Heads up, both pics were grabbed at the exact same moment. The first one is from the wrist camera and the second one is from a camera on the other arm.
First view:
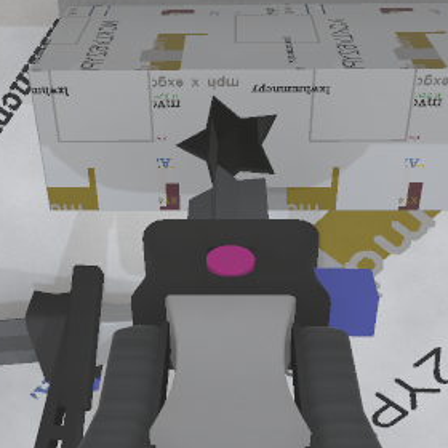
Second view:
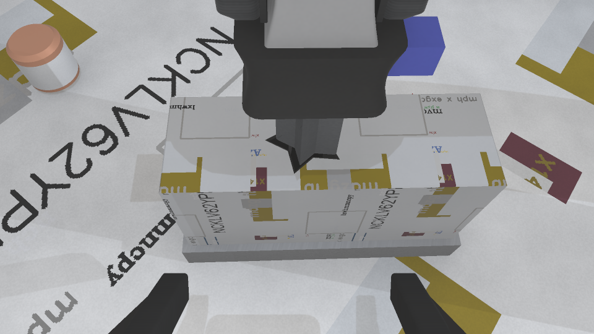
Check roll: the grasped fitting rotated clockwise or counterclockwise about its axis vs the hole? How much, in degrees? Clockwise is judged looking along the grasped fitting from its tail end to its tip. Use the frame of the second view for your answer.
0 deg
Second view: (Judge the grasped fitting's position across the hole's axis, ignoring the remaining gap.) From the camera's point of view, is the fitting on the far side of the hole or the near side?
The near side
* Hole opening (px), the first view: (230, 145)
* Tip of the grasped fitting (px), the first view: (230, 198)
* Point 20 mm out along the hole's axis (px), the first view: (230, 189)
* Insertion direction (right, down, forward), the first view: [0.03, -0.57, 0.82]
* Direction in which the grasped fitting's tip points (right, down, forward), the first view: [0.03, -0.57, 0.82]
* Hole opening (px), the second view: (305, 139)
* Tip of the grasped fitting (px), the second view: (308, 139)
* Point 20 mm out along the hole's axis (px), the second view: (308, 100)
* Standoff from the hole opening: 11 mm
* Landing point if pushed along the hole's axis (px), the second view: (306, 159)
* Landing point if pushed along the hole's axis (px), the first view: (231, 173)
